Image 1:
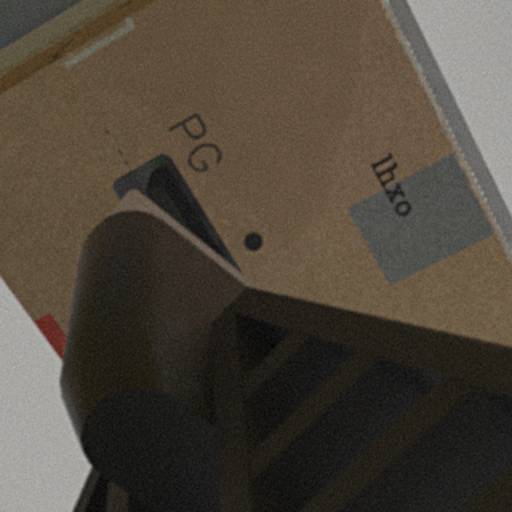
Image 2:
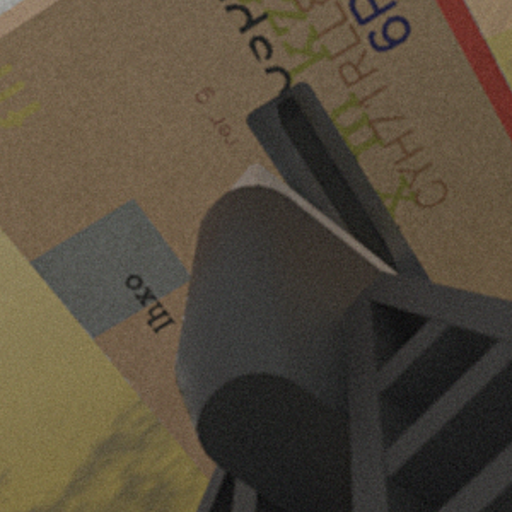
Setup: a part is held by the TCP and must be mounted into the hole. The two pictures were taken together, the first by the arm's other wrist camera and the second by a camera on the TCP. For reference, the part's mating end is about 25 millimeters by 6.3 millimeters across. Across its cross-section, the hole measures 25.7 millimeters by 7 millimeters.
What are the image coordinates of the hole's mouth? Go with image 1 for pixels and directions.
(202, 267)
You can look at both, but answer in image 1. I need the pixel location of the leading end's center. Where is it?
(211, 288)
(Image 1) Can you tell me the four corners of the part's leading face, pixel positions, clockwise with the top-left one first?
(133, 186), (325, 339), (283, 381), (91, 234)
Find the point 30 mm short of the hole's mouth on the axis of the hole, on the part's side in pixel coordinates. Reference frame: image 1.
(183, 411)
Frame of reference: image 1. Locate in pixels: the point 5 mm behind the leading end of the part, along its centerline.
(213, 310)
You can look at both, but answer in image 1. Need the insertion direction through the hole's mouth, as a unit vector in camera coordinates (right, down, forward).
[0.02, -0.49, 0.87]
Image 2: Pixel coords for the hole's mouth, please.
(343, 206)
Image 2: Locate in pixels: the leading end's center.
(339, 269)
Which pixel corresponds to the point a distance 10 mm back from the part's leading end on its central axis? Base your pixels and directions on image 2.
(343, 318)
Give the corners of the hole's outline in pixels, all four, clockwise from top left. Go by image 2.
(242, 117), (305, 77), (435, 287), (377, 321)
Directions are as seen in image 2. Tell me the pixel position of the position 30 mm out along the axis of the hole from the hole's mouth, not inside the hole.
(387, 350)
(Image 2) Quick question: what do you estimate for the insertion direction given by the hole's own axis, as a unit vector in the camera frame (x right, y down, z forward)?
[-0.14, -0.49, 0.86]
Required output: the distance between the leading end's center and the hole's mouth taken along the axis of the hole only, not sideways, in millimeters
9.9
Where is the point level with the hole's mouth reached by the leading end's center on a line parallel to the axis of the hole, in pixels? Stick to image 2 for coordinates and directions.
(328, 227)
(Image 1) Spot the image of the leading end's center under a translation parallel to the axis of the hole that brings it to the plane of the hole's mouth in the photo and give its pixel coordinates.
(216, 249)
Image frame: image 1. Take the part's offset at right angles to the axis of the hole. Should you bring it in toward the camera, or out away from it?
Out away from it
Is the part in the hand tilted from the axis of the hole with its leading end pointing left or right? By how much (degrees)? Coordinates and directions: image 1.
5° left
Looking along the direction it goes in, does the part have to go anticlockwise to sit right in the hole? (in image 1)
No
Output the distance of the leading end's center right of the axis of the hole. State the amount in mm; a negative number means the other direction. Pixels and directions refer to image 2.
-2.0
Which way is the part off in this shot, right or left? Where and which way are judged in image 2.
It's off to the left.
